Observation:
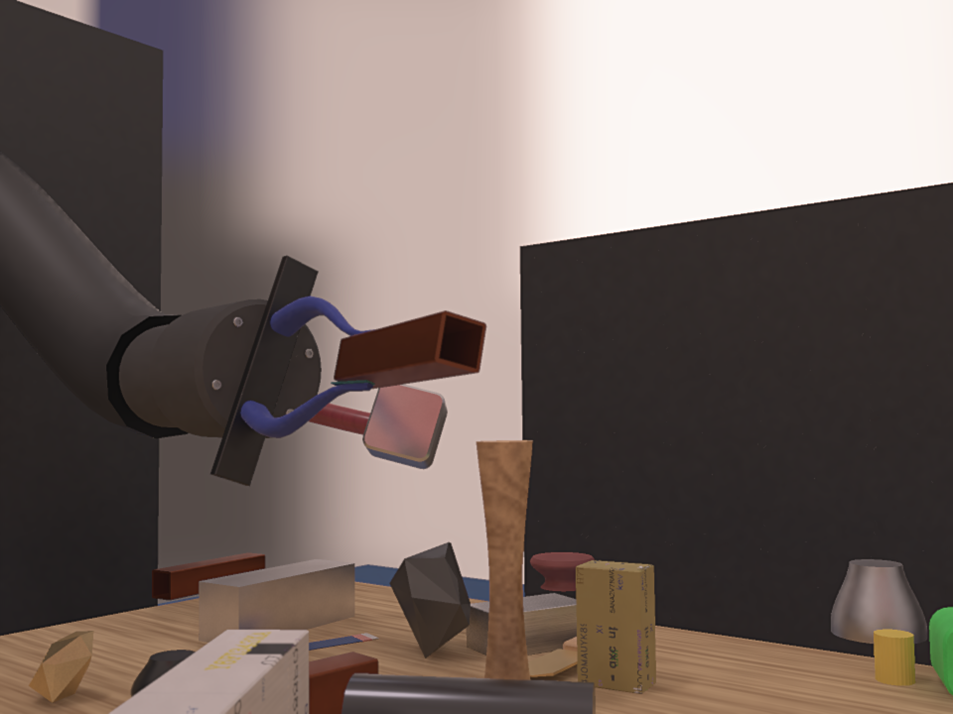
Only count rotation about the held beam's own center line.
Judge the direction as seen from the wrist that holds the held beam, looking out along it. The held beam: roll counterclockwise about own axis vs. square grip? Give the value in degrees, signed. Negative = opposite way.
-7
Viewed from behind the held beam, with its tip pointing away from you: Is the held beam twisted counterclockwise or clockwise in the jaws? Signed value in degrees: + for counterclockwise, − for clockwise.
-7
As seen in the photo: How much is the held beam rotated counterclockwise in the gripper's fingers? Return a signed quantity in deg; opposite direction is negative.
+7
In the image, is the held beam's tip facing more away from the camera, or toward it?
Toward
